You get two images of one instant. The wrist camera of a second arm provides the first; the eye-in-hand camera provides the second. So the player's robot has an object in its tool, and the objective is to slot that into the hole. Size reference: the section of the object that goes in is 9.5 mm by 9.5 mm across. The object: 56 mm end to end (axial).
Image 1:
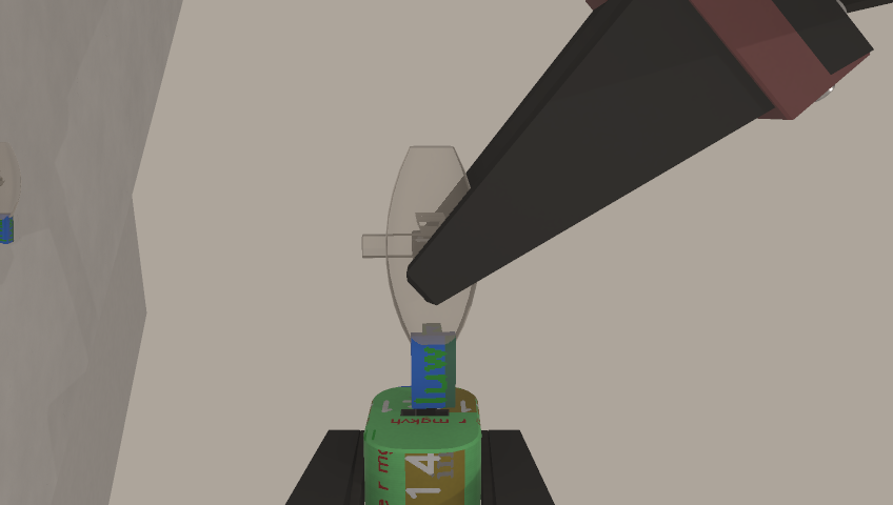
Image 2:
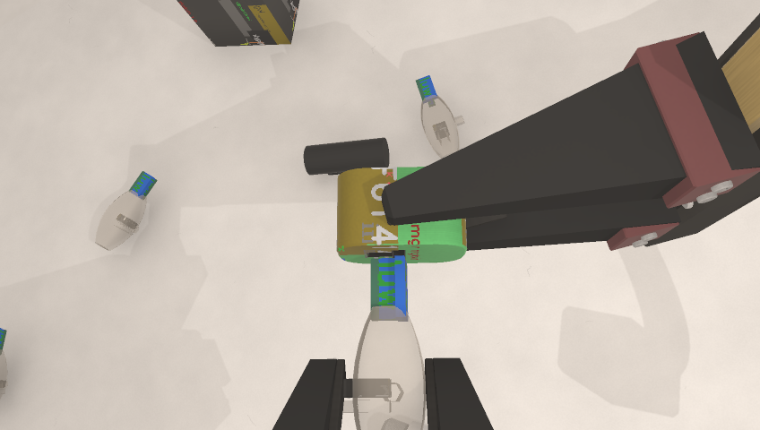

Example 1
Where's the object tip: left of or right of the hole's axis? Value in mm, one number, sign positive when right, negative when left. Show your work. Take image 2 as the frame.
Tip at (388, 259), hole at (386, 254)
Gap along the axis ≈ 1.7 mm
Pushed straight in, it lands at (388, 253)
Its miss has a component of 2.3 px right
Scale that way ≈ 3.63 px/mm
Offset = 2.3 / 3.63 = 0.6 mm
Answer: 0.6
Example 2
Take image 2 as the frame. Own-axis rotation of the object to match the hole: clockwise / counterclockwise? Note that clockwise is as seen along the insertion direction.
clockwise
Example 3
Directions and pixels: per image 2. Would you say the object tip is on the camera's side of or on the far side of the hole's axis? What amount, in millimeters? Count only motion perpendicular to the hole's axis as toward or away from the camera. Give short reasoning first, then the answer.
Image 2: tip at (388, 259), hole at (386, 254)
Image 1: tip at (432, 400), hole at (425, 406)
Let g be the gap along the axis, d the offset away from image 2's camera, and s the offset to the right in image 2
s ≈ 0.6 mm
In image 2 it looks 1.3 mm out along the axis: 0.98 g + 0.22 d = 1.3
In image 1 it looks 1.6 mm across the axis (right is positive): -1.0 d - 0.05 s = 1.6
Solving: g = 1.7 mm, d = -1.6 mm
Answer: 1.6 mm to the camera's side
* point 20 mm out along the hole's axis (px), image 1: (424, 320)
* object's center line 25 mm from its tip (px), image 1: (432, 290)
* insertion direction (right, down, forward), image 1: [0.00, 0.98, 0.19]
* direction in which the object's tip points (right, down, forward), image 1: [0.00, 0.98, 0.19]
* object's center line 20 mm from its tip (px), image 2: (389, 333)
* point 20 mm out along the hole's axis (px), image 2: (387, 327)
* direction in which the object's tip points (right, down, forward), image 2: [-0.01, -0.96, 0.28]
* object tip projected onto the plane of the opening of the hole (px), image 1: (432, 407)
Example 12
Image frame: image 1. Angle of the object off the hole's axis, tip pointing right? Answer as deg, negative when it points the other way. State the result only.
0
